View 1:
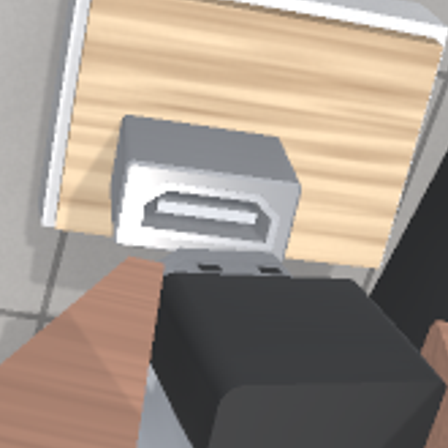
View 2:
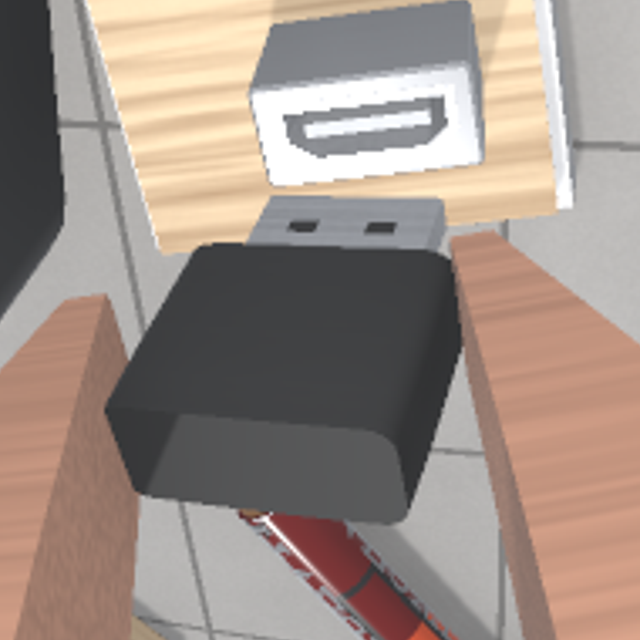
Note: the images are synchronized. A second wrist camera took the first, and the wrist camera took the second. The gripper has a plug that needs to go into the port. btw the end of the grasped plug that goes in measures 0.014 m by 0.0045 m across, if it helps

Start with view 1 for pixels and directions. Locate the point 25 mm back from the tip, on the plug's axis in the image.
(322, 416)
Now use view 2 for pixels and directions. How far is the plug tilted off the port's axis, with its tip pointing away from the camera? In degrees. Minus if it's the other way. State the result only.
-5.9
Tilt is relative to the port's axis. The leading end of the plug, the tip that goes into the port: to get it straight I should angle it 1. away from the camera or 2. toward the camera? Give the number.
1
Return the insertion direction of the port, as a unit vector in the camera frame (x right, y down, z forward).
[0.14, -0.47, 0.87]
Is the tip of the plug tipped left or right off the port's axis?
right
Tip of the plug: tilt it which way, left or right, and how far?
9.7° to the left
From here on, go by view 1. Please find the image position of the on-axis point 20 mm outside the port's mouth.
(232, 311)
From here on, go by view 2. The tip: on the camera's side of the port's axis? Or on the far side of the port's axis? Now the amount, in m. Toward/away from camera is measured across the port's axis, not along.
far side, 0.0006 m
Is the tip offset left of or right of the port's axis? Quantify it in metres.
right, 0.0006 m
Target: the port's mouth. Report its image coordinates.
(366, 128)
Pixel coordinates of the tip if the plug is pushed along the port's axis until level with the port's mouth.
(372, 135)
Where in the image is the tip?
(360, 218)
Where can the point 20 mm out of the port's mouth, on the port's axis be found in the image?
(346, 258)
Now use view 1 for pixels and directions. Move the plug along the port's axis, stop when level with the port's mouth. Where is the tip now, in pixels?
(205, 209)
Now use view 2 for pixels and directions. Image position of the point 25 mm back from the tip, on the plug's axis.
(259, 446)
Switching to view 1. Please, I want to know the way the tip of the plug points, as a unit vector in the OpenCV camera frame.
[-0.36, -0.38, 0.85]
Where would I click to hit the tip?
(220, 269)
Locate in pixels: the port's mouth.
(207, 215)
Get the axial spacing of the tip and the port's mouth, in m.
0.0134 m
